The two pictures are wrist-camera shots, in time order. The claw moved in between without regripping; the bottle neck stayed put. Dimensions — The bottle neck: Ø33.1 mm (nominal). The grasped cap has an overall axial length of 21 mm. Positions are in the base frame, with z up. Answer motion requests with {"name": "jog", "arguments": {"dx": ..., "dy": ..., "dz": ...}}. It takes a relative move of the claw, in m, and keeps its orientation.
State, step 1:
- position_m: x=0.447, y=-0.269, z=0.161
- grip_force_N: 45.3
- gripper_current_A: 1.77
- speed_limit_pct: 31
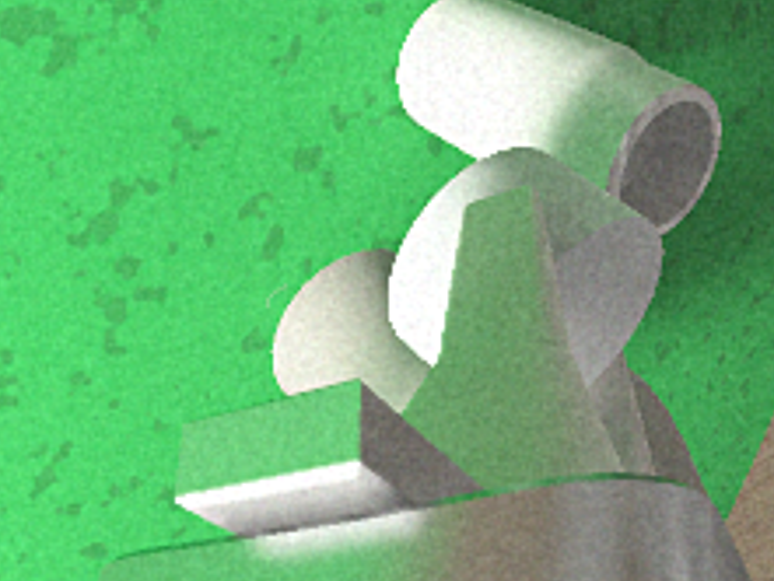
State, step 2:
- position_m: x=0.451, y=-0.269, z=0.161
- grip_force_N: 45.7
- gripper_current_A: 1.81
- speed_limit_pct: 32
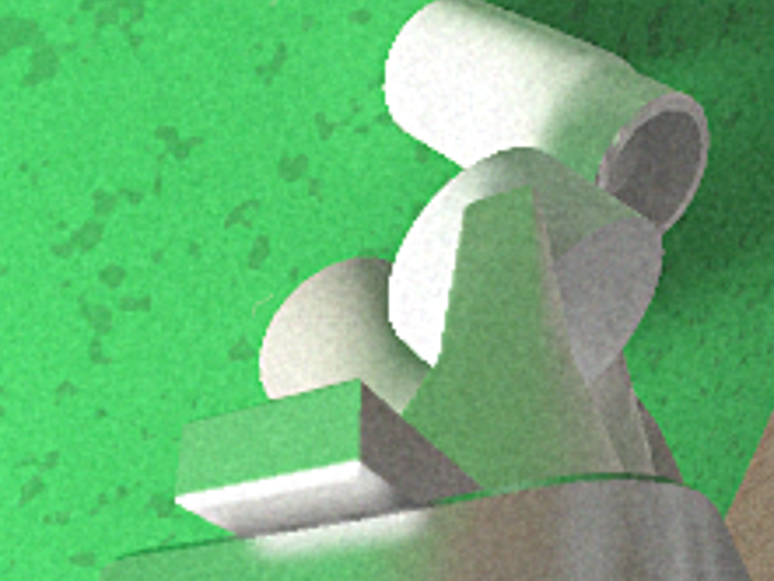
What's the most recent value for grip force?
45.7 N
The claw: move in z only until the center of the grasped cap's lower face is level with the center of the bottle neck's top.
{"name": "jog", "arguments": {"dx": 0.000, "dy": 0.000, "dz": -0.004}}
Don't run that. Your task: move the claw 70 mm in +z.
{"name": "jog", "arguments": {"dx": 0.000, "dy": 0.000, "dz": 0.070}}
